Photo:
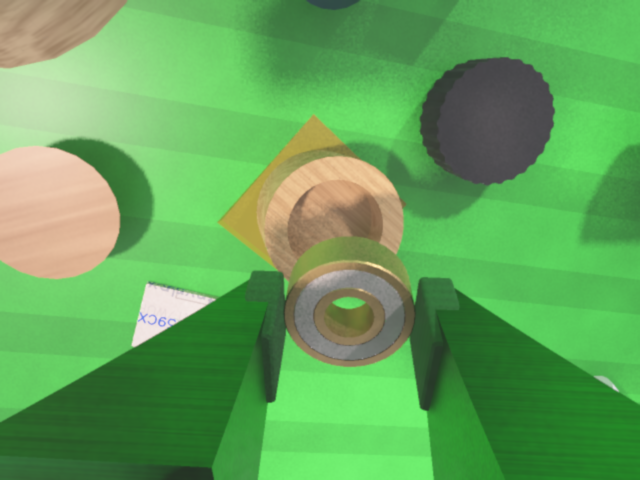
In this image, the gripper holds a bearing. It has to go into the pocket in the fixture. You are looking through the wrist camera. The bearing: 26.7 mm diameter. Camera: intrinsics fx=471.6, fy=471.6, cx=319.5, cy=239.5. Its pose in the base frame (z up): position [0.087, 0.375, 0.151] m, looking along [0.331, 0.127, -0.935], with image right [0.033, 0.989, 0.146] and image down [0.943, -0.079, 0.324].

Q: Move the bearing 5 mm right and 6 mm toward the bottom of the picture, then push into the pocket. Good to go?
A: No. That move goes the wrong way. Swing the bearing's tail end 14.8 deg right and 12.9 deg toward the top of the picture, pivoting on its leading end. Move the bearing 5 mm right and 6 mm toward the top of the picture. Then push it straight in.

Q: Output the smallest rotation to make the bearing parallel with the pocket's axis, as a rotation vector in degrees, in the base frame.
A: [-15, -12, 0]

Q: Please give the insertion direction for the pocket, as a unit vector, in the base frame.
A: [0.07, -0.07, -1.00]

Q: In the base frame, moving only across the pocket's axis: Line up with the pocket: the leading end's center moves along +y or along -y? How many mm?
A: +y, 5 mm

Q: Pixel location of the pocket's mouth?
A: (336, 228)

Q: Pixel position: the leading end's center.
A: (348, 289)

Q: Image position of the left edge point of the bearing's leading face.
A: (288, 285)

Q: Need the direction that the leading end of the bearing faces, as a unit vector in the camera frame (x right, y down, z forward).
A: [0.05, -0.47, 0.88]

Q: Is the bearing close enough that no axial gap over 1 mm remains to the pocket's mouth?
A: no

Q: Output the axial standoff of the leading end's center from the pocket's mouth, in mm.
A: 30 mm

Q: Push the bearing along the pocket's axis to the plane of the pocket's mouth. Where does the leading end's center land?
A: (319, 252)

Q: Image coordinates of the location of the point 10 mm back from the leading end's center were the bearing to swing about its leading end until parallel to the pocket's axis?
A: (362, 307)
